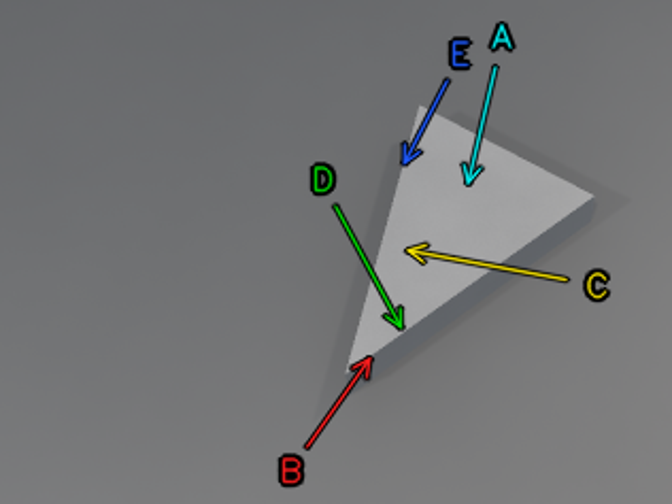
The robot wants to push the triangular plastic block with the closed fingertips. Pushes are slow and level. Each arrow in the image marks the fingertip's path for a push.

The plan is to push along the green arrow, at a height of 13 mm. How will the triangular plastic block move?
It slides, and turns counterclockwise by about 15° (seen from above).

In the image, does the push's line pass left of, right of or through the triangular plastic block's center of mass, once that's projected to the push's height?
Left of it

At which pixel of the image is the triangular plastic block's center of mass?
(455, 233)

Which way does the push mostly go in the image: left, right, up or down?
down

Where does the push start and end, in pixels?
From (335, 206) to (400, 326)
